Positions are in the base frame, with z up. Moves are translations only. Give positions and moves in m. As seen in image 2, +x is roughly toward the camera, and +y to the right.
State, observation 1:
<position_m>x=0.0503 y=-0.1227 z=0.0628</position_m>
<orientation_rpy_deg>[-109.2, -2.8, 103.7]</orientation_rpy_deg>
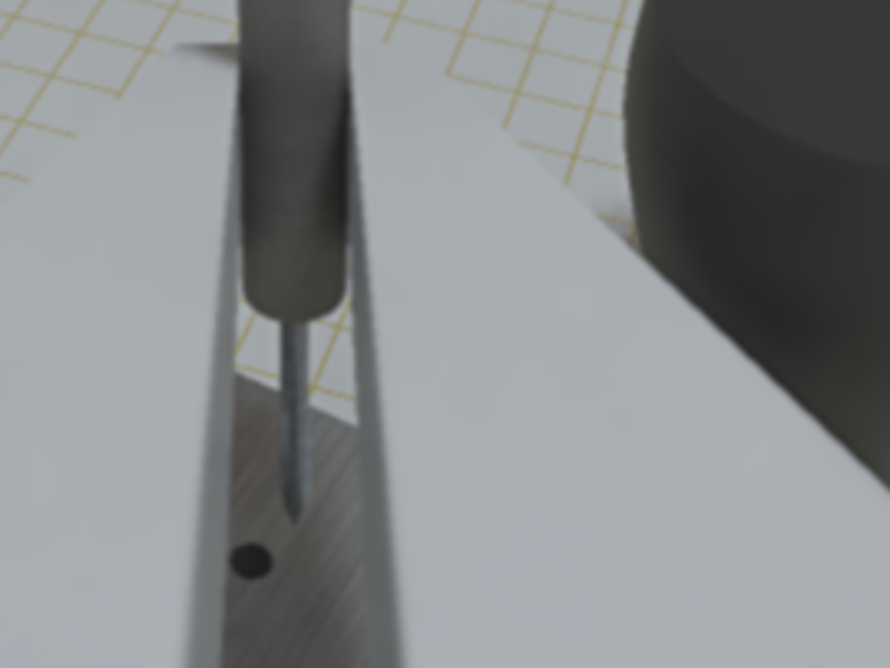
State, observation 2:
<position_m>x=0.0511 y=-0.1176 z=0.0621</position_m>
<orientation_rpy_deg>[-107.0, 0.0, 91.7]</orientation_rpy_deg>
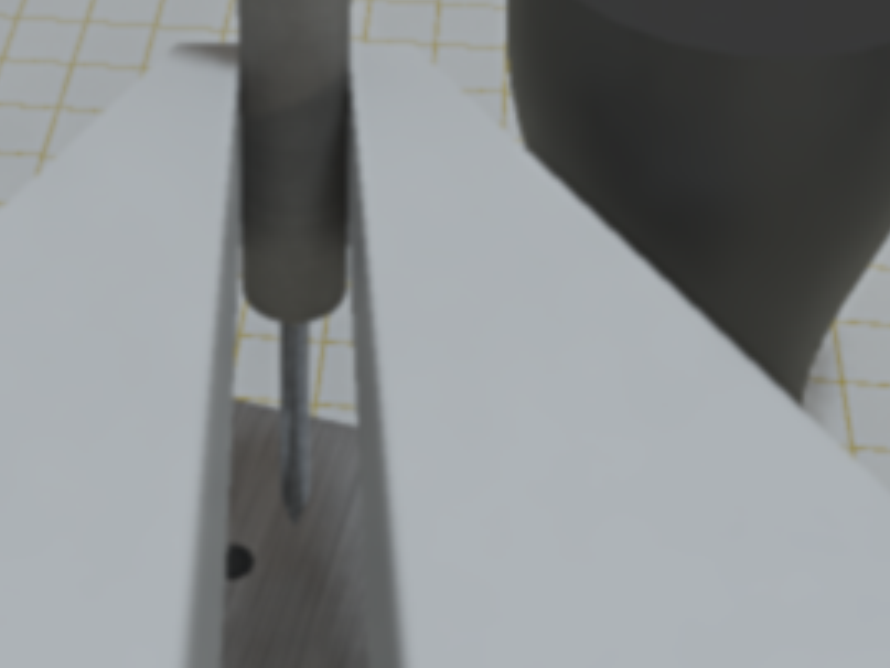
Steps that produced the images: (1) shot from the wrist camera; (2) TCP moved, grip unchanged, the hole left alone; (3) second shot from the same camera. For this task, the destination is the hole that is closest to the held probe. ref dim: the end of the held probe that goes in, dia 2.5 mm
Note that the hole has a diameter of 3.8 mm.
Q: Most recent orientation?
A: [-107.0, 0.0, 91.7]

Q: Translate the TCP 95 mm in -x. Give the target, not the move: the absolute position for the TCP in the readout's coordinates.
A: x=-0.0439 y=-0.1176 z=0.0621
